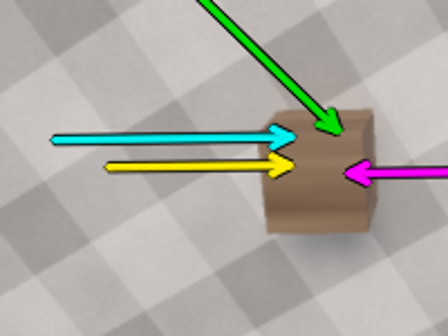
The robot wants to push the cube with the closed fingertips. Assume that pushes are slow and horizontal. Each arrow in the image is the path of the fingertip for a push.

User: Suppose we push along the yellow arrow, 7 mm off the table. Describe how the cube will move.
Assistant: It slides along with almost no turn.
